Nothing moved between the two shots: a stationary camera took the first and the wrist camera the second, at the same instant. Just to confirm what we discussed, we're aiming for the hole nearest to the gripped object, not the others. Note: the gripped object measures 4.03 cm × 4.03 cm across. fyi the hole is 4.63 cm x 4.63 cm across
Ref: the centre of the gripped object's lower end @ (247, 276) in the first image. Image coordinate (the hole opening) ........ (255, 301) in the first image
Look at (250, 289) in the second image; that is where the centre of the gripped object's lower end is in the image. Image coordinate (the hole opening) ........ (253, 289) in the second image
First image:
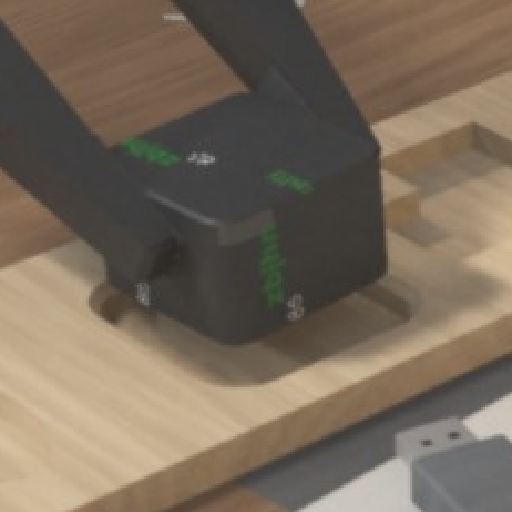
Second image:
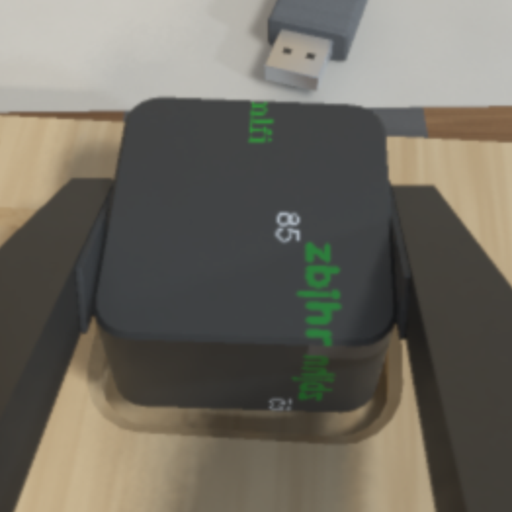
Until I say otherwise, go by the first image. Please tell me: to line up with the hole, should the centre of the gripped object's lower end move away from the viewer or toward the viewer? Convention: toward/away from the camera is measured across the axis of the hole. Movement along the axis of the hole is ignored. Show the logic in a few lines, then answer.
The first image: bottom at (247, 276), hole at (255, 301)
The second image: bottom at (250, 289), hole at (253, 289)
Let g be the gap along the axis, d the offset away from the first image's camera, and s the offset to the right in the first image
s ≈ -1.2 mm
In the first image it looks 4.6 mm out along the axis: 0.87 g + 0.49 d = 4.6
In the second image it looks 0.1 mm out along the axis: 0.48 g - 0.63 d + 0.6 s = 0.1
Solving: g = 4.2 mm, d = 1.9 mm
=> Toward

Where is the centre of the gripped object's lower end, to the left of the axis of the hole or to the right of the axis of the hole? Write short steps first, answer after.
Bottom at (247, 276), hole at (255, 301)
Gap along the axis ≈ 4.2 mm
Pushed straight in, it lands at (248, 296)
Its miss has a component of 6.5 px to the left
Scale that way ≈ 5.39 px/mm
Offset = 6.5 / 5.39 = 1.2 mm
=> Left

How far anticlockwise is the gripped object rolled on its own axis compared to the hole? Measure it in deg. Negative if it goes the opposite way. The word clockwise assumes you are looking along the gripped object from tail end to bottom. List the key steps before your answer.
Across its bottom, its midline runs from (165, 315) to (326, 238)
Matched to the hole, that would run from (163, 314) to (329, 240)
So it's rolled about 2° anticlockwise
=> 2

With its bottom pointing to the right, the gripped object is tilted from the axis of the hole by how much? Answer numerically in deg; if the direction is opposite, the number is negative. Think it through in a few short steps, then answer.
Bottom at (247, 276)
20 mm back along its center line: (237, 179)
If it were straight, that would be at (242, 179)
The difference has a component of 4.4 px to the left
At about 5.51 px/mm, that's 4.4 / 5.51 = 0.8 mm
Its tail end leans asin(0.8 / 20) = 2° that way, so its bottom points to the right
=> 2
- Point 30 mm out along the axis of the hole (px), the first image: (247, 155)
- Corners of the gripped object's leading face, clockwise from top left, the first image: (100, 281), (259, 207), (395, 271), (234, 351)
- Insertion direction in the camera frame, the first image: [0.00, 0.83, 0.55]
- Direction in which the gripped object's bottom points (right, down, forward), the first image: [0.04, 0.83, 0.55]
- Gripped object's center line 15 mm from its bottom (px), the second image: (250, 242)
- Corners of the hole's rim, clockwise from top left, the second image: (141, 173), (387, 186), (391, 434), (89, 416)
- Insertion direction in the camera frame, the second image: [-0.02, 0.66, 0.75]
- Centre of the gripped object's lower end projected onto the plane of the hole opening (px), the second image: (251, 301)
